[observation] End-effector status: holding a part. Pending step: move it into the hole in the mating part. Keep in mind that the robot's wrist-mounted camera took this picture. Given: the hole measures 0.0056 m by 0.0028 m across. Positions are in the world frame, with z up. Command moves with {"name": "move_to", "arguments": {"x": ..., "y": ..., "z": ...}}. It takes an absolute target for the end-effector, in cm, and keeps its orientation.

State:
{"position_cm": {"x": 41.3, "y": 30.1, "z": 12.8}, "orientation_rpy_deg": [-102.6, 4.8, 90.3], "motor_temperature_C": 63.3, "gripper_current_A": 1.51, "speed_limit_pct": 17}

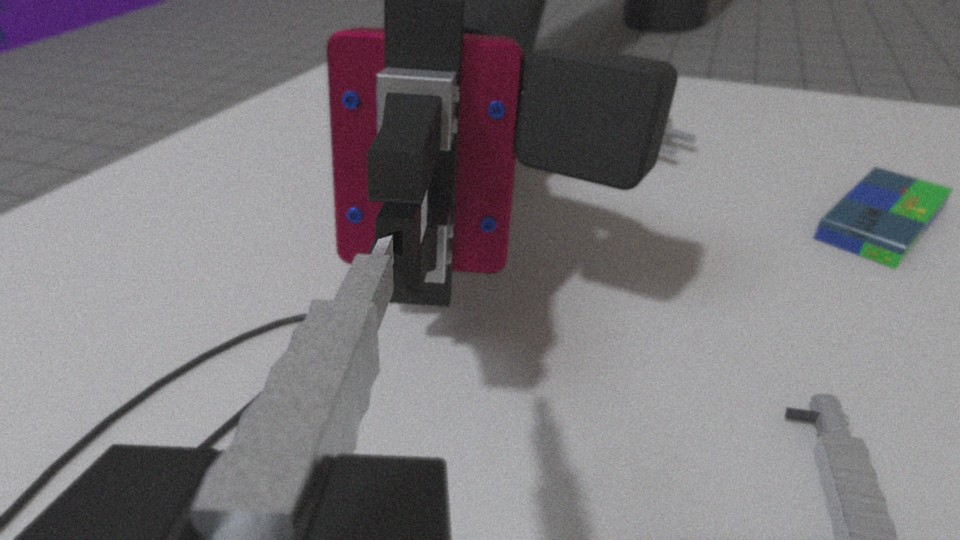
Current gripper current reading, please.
1.51 A
